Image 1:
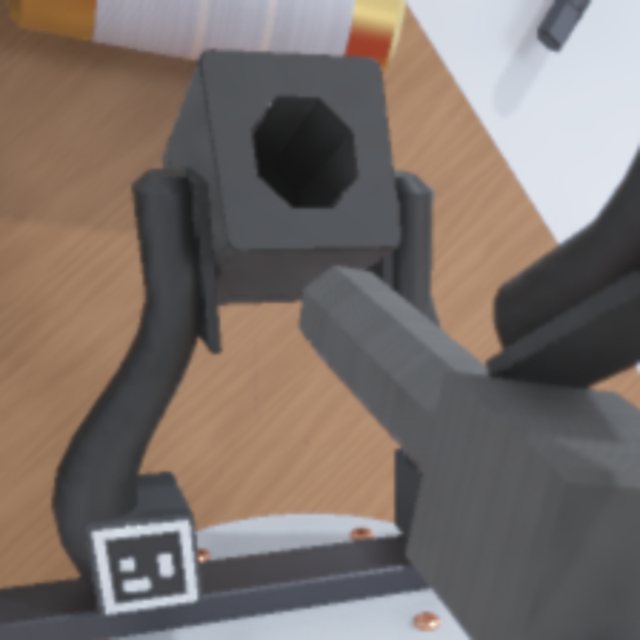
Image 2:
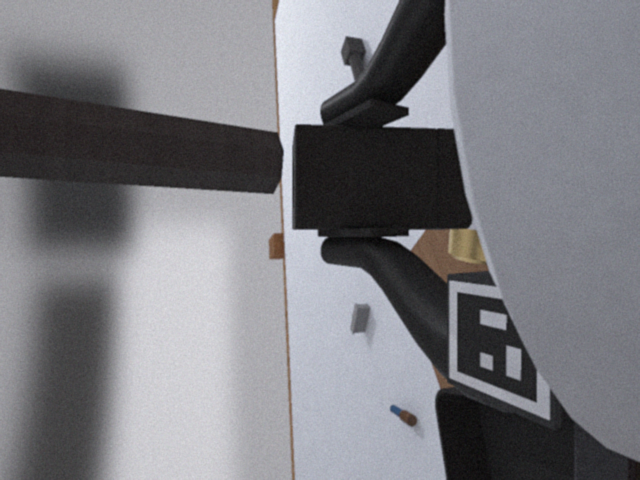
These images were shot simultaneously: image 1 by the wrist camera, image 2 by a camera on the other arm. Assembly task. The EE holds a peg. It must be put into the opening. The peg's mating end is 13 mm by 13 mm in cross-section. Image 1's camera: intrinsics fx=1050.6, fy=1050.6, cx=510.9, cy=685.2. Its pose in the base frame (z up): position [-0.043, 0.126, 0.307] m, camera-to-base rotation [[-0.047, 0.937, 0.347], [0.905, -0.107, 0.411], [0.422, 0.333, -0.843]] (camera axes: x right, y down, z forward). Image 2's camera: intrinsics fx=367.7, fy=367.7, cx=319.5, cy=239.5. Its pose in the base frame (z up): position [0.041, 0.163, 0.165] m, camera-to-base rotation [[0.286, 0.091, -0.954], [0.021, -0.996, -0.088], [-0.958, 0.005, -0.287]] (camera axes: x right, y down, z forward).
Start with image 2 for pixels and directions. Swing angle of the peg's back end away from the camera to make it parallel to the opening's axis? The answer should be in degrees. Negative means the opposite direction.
+24
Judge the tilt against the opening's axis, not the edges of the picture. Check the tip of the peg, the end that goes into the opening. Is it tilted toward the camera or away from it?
Away from it
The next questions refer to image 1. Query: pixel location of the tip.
(344, 315)
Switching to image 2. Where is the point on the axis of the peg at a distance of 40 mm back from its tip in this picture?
(42, 138)
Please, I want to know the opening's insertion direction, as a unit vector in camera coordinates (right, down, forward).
[0.99, 0.00, 0.11]
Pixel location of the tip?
(270, 163)
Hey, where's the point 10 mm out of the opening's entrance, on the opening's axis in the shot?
(257, 182)
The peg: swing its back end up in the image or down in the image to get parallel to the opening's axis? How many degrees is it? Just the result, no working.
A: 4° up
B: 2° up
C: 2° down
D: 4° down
D
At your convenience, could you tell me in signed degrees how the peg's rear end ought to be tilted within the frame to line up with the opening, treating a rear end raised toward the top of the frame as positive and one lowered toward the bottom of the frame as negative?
-4°
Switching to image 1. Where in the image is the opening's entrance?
(305, 153)
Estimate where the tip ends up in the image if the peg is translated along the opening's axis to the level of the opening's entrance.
(334, 321)
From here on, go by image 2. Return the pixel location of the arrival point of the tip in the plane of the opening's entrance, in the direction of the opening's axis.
(296, 164)
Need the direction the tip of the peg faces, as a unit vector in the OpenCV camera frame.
[0.86, 0.00, 0.51]
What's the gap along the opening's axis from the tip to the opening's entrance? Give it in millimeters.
6 mm
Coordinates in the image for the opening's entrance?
(293, 182)
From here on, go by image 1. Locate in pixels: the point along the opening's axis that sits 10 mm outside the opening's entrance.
(323, 131)
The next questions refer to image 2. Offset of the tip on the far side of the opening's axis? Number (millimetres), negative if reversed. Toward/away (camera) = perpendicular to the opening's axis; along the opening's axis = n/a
-23
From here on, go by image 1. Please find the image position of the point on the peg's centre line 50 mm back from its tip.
(483, 447)
